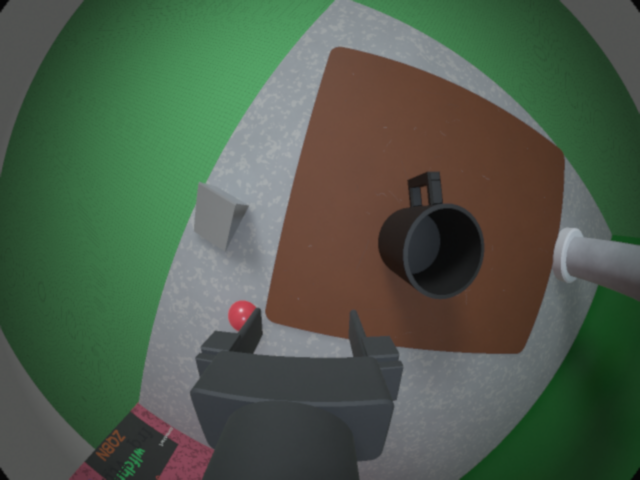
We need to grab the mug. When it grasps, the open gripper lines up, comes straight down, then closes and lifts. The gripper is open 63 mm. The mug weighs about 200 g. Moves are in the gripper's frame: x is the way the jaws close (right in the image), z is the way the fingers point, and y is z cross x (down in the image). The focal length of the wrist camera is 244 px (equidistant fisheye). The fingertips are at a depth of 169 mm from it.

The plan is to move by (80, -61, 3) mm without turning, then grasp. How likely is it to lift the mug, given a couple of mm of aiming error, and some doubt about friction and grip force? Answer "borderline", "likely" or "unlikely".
unlikely

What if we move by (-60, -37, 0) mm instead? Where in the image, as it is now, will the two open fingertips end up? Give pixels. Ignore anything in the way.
(186, 269) and (264, 273)

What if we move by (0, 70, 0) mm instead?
(269, 393) and (343, 396)

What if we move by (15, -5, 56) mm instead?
(291, 293) and (358, 294)

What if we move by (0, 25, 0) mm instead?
(264, 350) and (347, 353)

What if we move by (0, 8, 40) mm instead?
(273, 311) and (343, 313)

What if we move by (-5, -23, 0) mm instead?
(254, 291) and (343, 294)

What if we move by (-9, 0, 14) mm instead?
(255, 314) and (335, 316)

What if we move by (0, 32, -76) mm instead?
(238, 428) and (359, 434)
